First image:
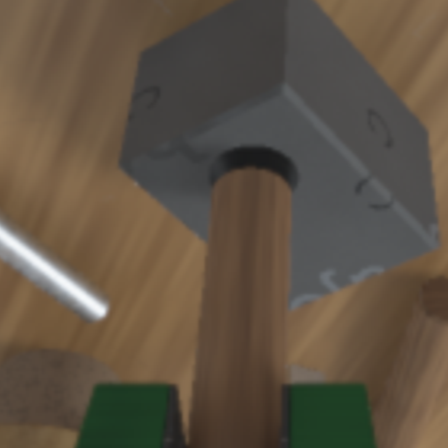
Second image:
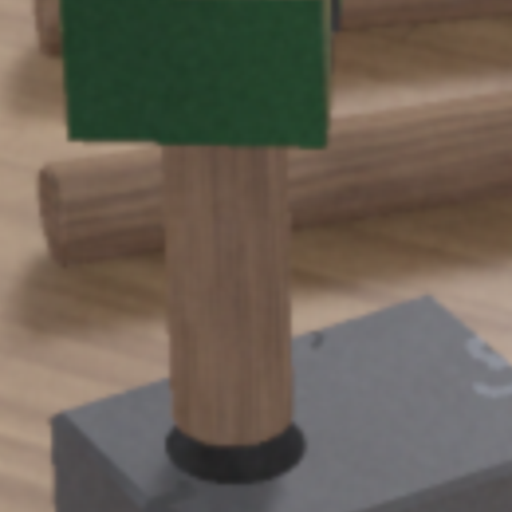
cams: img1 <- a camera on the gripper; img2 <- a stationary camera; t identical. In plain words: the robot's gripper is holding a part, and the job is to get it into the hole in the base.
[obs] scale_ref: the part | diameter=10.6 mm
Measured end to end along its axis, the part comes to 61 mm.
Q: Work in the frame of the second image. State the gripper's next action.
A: It's lined up and straight, so slide it straight in.
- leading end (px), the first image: (252,192)
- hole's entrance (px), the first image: (253,176)
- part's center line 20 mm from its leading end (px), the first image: (243,318)
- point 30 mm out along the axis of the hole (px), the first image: (241,371)
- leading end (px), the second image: (232,417)
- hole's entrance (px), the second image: (235,445)
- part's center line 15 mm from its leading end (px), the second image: (227,271)
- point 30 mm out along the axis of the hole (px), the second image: (226,152)
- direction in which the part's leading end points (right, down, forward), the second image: [0.09, 0.90, 0.42]
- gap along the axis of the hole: 3 mm
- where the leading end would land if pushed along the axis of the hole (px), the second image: (233,445)
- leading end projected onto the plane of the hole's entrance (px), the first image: (253,175)
